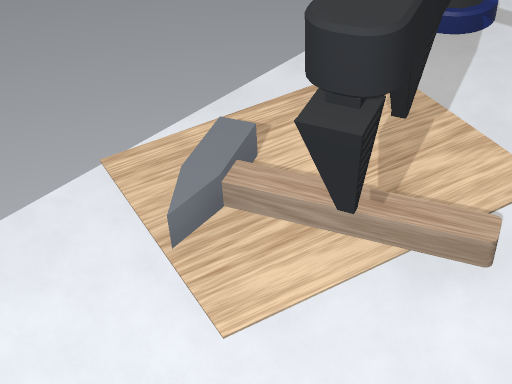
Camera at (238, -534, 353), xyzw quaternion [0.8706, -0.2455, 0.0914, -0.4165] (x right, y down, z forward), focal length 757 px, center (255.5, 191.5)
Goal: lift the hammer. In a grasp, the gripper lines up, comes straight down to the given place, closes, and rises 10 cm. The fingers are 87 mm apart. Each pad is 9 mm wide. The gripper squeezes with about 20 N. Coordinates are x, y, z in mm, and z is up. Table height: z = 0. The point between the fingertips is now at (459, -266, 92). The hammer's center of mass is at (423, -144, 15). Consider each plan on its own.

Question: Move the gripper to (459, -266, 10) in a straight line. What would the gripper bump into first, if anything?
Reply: The hammer

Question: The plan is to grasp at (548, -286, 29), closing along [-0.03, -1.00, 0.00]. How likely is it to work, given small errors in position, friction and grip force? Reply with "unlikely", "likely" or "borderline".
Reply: unlikely

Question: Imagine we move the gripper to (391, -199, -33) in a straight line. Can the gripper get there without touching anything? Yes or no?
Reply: No

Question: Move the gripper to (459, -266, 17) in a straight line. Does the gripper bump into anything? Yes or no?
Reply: Yes
